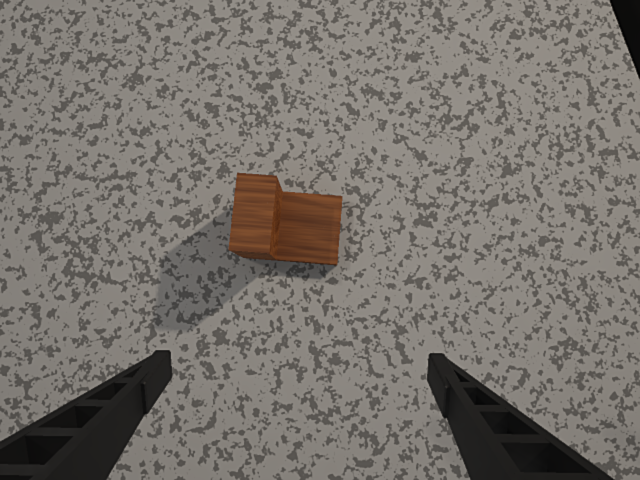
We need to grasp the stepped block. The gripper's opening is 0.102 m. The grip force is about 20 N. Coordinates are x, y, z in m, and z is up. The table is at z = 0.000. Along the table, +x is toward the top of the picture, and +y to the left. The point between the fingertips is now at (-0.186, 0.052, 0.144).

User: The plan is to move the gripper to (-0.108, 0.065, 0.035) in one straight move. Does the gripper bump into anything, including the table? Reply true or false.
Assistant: false
